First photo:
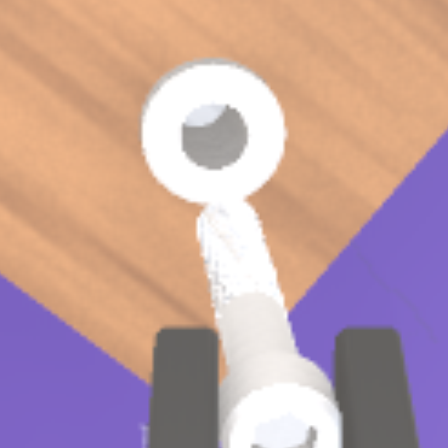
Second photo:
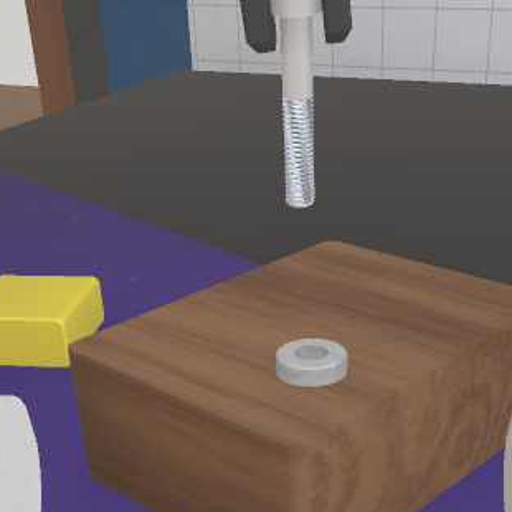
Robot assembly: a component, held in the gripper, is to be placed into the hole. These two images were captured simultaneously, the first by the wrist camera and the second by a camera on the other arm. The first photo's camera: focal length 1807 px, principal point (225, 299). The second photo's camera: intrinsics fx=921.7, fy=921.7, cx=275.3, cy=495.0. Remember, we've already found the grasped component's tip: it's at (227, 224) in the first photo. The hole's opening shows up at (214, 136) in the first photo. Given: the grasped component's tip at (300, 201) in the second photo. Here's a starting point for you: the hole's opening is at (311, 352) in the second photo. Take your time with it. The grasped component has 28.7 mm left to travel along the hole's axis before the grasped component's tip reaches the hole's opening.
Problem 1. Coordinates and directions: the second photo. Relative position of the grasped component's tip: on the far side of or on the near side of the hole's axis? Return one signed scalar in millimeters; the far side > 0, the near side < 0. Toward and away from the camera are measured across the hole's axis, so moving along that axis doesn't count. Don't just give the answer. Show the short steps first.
The second photo: tip at (300, 201), hole at (311, 352)
The first photo: tip at (227, 224), hole at (214, 136)
Let g be the gap along the axis, d the offset away from the second photo's camera, and s the offset to the right in the second photo
s ≈ -1.5 mm
In the second photo it looks 25.5 mm out along the axis: 0.91 g + 0.42 d = 25.5
In the first photo it looks 6.8 mm out along the axis: 0.22 g - 0.91 d + 0.35 s = 6.8
Solving: g = 28.6 mm, d = -1.1 mm
Final answer: -1.1
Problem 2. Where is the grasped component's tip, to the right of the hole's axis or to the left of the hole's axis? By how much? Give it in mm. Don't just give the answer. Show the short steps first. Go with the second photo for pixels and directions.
Tip at (300, 201), hole at (311, 352)
Gap along the axis ≈ 28.7 mm
Pushed straight in, it lands at (303, 355)
Its miss has a component of 8.0 px left
Scale that way ≈ 5.3 px/mm
Offset = 8.0 / 5.3 = 1.5 mm
Final answer: 1.5 mm left
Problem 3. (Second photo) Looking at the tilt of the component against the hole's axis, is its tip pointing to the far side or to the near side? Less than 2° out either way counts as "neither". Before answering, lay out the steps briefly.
If it were straight, the component would be seen about 74° from end-on
It's seen about 65° from end-on
Its rear end leans 74 - 65 = 9° to the near side, so its tip points to the far side
Final answer: far side
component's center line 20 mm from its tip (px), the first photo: (256, 336)
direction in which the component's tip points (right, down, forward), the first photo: [-0.10, -0.43, 0.90]
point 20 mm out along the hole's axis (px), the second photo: (309, 248)
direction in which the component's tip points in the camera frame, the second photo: [0.04, 0.74, 0.67]
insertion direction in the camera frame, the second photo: [0.04, 0.83, 0.55]
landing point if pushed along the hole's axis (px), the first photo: (198, 149)
